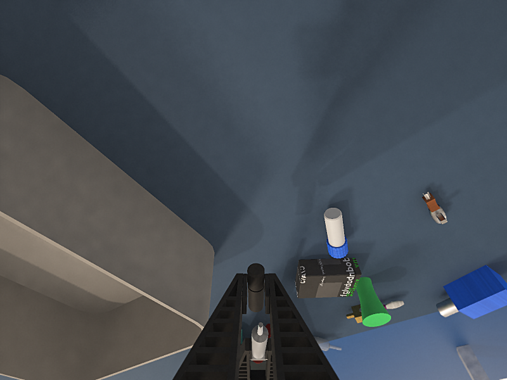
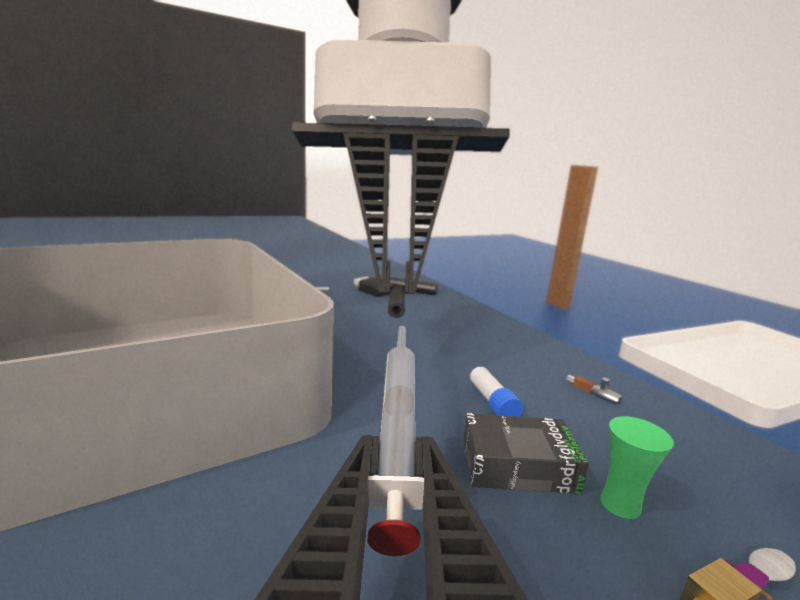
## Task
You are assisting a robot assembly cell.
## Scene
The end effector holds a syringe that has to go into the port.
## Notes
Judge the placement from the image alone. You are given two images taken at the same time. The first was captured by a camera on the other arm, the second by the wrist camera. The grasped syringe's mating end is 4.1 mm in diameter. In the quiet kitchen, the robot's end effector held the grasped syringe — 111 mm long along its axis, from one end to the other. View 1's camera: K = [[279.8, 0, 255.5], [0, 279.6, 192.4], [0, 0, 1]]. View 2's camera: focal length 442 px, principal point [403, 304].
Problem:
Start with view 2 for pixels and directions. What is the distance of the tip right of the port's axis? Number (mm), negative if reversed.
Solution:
+3.4

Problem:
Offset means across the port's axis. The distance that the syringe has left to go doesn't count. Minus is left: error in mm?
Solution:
3.4 mm

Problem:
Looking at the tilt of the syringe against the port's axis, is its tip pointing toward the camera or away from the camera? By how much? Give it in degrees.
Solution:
toward, 12 deg

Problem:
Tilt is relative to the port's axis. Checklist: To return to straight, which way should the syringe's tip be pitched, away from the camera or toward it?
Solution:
The tip should be pitched 12° away from the camera.
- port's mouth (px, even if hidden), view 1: [255, 305]
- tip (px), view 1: [260, 324]
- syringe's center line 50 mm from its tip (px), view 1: [259, 340]
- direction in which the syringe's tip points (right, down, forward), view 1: [0.01, -0.63, -0.77]
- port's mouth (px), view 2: [396, 310]
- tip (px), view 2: [402, 328]
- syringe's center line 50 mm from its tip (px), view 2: [399, 395]
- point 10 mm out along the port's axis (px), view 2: [396, 316]
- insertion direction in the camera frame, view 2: [0.00, -0.31, 0.95]
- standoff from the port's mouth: 26.7 mm
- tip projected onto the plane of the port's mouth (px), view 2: [402, 311]
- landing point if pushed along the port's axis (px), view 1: [261, 304]
